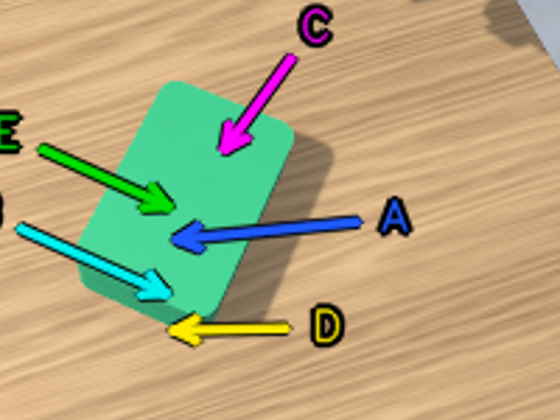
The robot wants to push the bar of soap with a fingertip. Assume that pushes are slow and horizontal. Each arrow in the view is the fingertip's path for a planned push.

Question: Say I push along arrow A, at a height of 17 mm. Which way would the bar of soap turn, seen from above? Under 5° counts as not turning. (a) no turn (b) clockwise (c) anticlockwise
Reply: b

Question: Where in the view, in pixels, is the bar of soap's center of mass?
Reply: (185, 206)

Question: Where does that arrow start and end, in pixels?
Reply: From (357, 222) to (176, 239)
